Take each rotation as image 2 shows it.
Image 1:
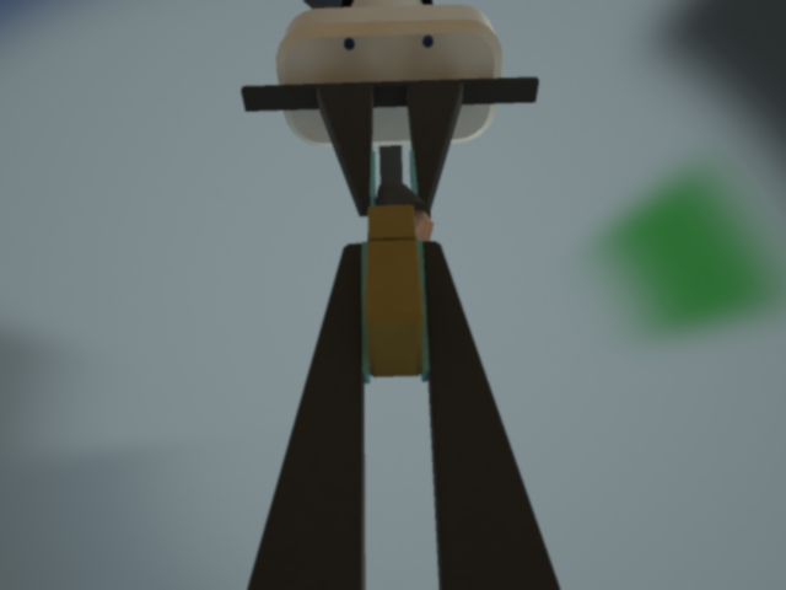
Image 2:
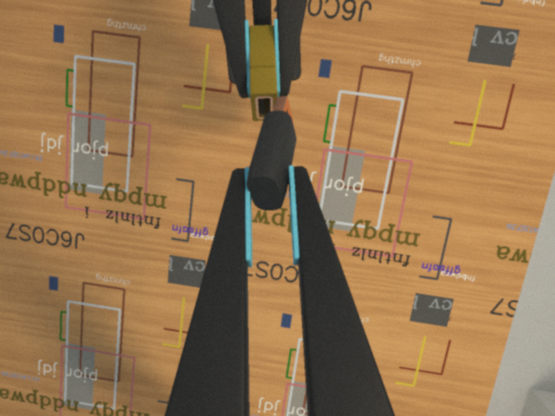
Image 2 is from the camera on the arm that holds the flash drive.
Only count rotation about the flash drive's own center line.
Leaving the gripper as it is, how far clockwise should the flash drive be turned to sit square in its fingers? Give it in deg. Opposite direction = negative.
13
